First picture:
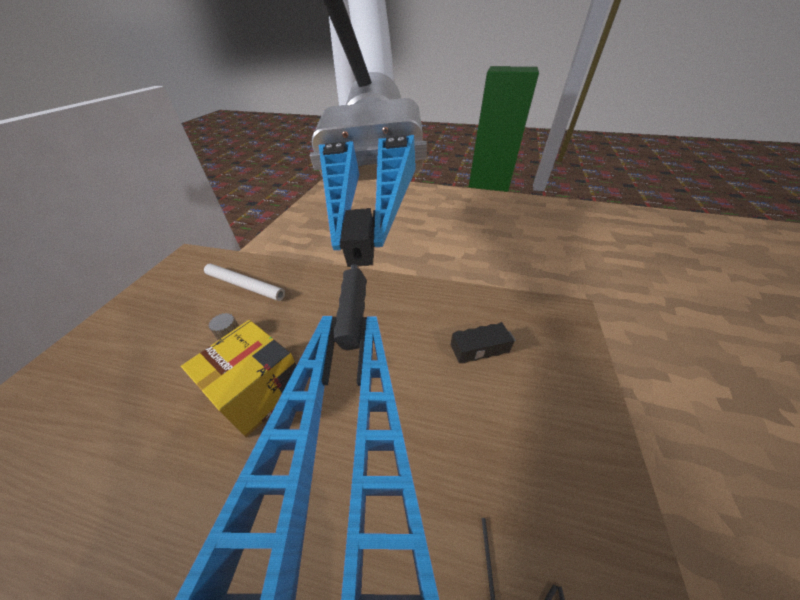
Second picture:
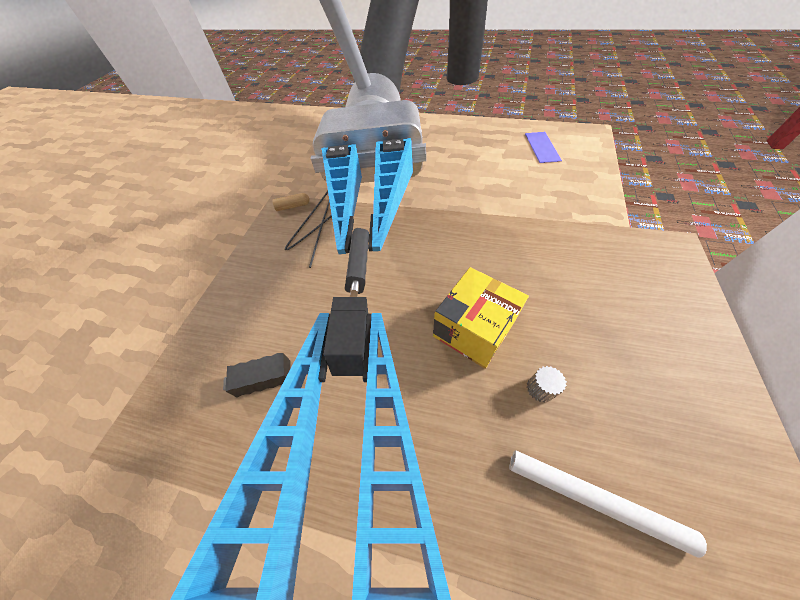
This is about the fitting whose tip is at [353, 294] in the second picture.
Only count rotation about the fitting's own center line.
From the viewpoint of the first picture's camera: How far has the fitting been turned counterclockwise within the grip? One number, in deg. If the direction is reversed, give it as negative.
+19
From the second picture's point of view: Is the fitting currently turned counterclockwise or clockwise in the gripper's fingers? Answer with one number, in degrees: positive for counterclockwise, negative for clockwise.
-19
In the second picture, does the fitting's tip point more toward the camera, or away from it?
Toward
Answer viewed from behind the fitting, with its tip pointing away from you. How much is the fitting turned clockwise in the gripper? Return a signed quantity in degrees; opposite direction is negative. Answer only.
-19
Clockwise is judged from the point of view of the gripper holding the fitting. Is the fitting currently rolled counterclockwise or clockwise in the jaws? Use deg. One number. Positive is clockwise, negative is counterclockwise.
-19
